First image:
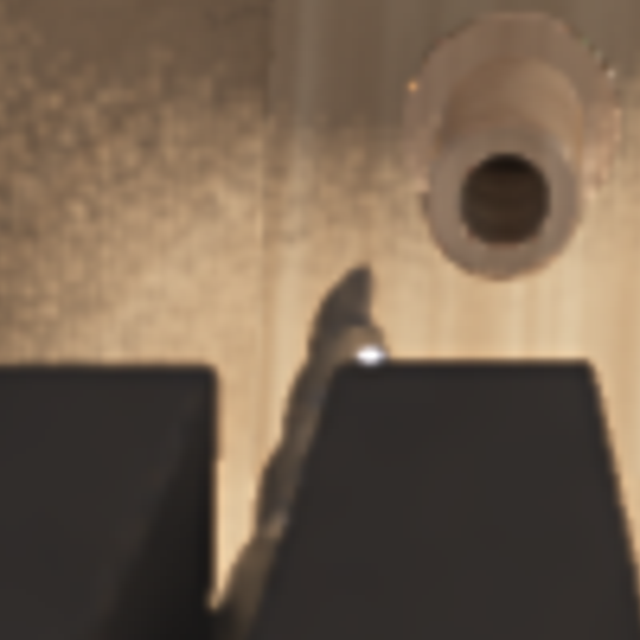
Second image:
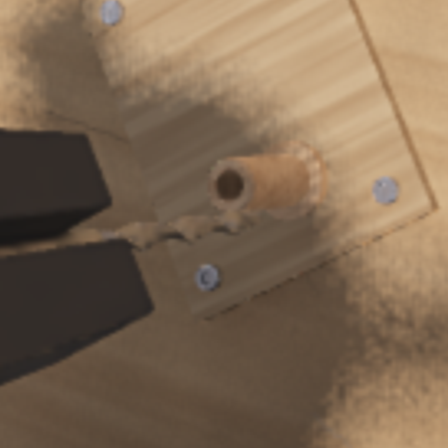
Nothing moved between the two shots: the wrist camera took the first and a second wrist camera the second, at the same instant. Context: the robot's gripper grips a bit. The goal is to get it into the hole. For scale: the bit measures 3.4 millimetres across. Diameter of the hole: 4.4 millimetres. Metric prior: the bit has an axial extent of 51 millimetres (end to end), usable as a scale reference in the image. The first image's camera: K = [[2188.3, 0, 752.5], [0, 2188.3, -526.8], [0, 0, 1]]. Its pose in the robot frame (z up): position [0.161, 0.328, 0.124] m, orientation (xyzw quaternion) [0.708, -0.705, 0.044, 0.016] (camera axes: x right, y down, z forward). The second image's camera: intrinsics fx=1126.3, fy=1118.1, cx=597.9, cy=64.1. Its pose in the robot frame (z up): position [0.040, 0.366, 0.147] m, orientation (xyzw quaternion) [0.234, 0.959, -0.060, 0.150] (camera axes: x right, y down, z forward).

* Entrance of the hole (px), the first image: (504, 201)
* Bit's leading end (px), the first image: (357, 300)
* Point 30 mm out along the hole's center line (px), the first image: (479, 458)
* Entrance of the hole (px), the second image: (228, 185)
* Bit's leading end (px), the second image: (252, 220)
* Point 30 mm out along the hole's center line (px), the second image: (58, 201)
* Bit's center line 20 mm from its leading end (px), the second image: (146, 236)
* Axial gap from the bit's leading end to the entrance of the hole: 3.1 mm
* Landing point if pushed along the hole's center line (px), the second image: (266, 218)
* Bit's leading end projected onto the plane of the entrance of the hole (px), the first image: (363, 278)
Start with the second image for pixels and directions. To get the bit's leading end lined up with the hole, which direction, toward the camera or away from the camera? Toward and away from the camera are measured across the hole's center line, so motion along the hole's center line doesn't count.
Away
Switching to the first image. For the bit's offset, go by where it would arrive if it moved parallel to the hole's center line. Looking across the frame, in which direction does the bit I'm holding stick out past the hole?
To the left.
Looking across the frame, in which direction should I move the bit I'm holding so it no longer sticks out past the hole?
To the right.
